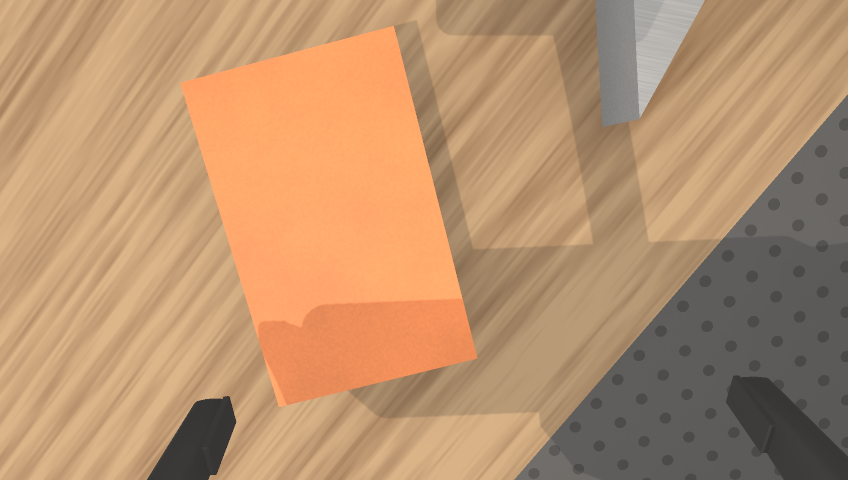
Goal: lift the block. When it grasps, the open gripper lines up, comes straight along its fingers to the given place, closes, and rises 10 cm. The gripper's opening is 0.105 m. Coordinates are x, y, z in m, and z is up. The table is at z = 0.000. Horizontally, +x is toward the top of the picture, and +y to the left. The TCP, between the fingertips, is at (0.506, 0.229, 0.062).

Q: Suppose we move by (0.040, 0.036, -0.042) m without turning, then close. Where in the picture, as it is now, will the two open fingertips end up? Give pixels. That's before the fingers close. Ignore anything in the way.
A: (147, 204) and (526, 188)

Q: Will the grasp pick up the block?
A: Yes

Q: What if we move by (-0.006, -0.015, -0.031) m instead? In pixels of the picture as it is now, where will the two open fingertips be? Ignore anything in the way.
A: (329, 380) and (719, 364)

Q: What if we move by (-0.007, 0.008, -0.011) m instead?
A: (215, 417) and (665, 399)

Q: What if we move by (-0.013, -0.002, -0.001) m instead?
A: (244, 463) and (729, 443)
